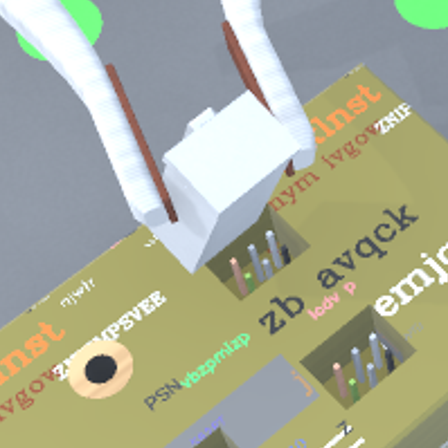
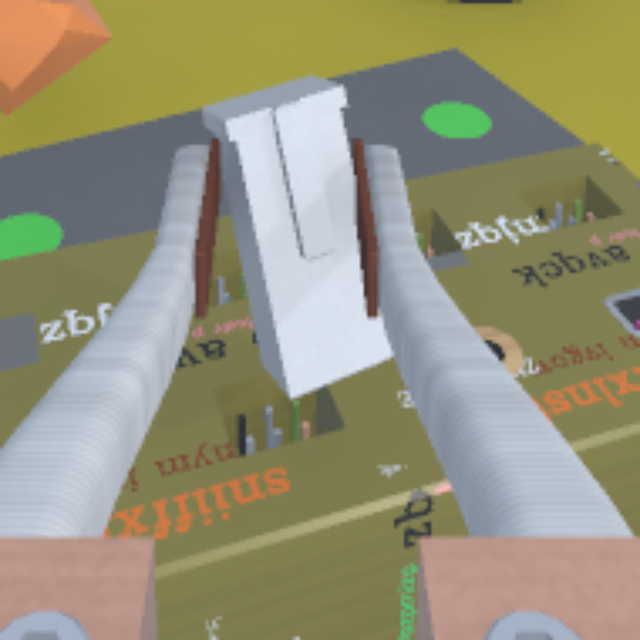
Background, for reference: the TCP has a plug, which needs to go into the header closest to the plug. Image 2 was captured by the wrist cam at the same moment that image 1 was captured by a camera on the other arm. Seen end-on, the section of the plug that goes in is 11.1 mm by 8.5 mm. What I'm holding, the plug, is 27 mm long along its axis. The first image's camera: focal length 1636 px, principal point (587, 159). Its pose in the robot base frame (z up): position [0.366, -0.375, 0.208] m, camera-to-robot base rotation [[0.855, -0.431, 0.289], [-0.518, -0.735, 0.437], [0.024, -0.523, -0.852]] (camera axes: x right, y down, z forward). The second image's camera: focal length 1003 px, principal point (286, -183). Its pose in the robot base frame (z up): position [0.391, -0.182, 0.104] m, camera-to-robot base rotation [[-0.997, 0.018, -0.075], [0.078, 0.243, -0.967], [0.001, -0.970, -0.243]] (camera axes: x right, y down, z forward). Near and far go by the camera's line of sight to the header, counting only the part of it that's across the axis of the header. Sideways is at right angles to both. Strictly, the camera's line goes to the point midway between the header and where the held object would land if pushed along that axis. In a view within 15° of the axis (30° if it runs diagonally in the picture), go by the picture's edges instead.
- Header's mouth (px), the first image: (254, 251)
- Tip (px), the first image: (201, 223)
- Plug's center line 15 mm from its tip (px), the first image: (218, 185)
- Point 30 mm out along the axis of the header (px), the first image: (215, 128)
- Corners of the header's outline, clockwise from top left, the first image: (196, 256), (267, 202), (311, 246), (240, 301)
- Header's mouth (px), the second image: (277, 407)
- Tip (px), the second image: (326, 363)
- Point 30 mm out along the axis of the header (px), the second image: (277, 151)
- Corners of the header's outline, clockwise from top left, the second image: (212, 387), (316, 361), (346, 428), (234, 458)
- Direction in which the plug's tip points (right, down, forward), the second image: [0.21, 0.98, -0.06]
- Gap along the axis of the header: 8 mm
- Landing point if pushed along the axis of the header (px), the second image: (326, 425)
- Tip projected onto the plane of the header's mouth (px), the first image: (212, 251)
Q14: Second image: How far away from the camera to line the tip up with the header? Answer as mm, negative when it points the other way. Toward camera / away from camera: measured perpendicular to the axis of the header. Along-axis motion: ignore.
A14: 2
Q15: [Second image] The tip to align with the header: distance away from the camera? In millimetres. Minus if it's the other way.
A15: 2
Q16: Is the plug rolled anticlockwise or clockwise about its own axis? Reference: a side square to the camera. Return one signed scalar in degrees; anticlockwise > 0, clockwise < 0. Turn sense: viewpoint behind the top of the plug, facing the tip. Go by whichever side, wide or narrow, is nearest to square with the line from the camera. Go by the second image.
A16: 17
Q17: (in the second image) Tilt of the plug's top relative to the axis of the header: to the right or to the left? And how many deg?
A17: 12° left
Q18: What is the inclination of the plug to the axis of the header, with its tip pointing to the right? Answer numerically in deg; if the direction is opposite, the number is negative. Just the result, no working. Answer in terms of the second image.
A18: 12
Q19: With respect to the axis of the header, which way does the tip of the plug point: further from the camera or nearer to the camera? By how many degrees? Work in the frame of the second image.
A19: 17° nearer
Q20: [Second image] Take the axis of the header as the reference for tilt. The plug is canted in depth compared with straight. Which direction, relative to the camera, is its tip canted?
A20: Toward the camera
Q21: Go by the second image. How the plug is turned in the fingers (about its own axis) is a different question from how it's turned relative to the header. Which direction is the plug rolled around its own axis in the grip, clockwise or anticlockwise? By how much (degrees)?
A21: 20° anticlockwise
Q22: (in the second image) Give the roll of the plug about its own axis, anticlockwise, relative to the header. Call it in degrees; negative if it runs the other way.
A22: 4
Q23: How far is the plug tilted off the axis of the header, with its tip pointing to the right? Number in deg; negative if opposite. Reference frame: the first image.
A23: -13
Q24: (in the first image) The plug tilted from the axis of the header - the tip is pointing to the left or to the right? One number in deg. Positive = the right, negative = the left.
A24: -13
